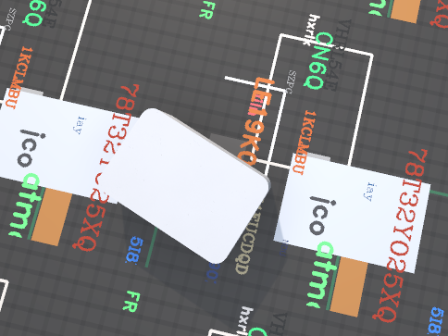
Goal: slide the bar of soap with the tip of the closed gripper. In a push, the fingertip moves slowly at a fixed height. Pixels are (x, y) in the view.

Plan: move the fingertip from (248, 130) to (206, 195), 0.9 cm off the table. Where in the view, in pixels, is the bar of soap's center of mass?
(189, 183)

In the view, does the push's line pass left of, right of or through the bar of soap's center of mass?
Right of it

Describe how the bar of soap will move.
It slides, and turns clockwise by about 25° (seen from above).
